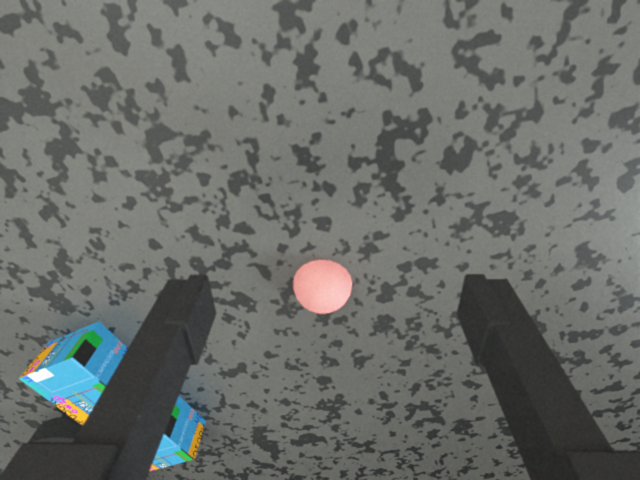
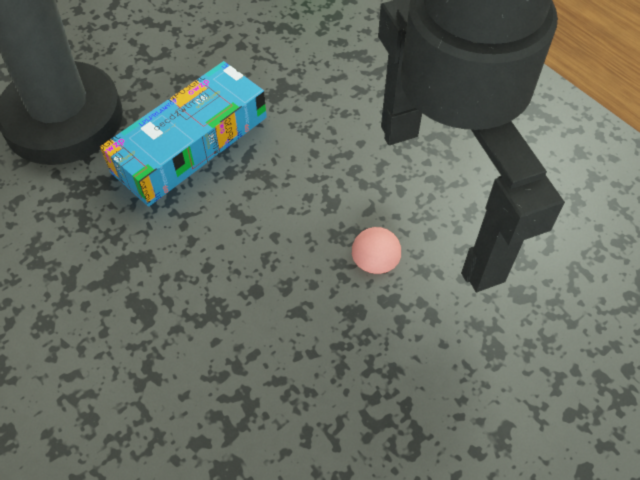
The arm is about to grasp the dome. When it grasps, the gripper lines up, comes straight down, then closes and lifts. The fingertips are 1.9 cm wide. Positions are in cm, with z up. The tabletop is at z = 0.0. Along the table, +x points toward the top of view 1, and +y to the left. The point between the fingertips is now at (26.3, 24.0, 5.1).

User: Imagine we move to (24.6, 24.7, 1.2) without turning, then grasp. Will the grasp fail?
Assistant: Yes

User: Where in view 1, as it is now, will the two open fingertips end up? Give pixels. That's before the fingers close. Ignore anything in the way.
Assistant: (223, 271) and (418, 271)

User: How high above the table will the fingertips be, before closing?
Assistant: 1.2 cm

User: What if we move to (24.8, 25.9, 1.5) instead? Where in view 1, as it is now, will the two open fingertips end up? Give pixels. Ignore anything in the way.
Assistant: (198, 271) and (395, 270)

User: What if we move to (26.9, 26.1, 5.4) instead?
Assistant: (155, 288) and (409, 288)
